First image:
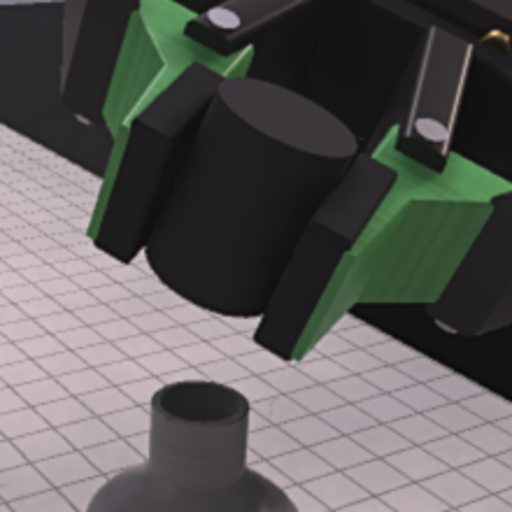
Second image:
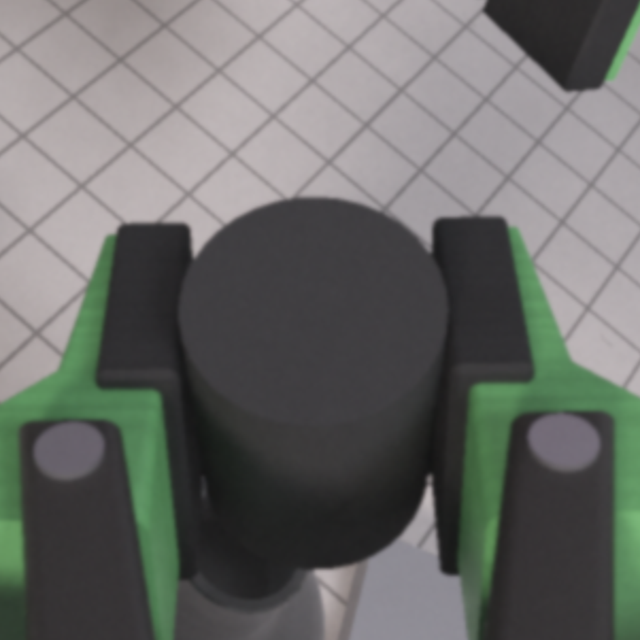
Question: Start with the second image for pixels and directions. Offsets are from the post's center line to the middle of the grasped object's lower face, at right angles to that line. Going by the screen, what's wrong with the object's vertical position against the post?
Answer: It's low
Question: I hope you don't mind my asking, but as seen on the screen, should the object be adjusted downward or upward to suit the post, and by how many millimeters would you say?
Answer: Upward, 1 mm
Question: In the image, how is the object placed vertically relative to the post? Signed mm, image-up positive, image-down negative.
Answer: -1 mm
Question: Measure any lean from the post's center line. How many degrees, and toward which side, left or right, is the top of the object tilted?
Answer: 22 degrees, left
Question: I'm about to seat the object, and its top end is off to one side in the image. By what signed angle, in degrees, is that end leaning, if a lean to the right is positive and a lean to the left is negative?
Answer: -22°
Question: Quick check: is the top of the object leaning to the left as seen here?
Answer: Yes.
